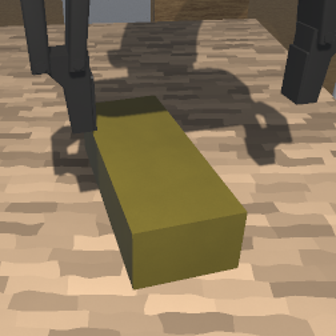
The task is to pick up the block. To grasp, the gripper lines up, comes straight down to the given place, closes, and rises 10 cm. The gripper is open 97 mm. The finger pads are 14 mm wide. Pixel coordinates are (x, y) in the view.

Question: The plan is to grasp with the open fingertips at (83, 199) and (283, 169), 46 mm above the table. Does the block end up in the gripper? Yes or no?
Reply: No
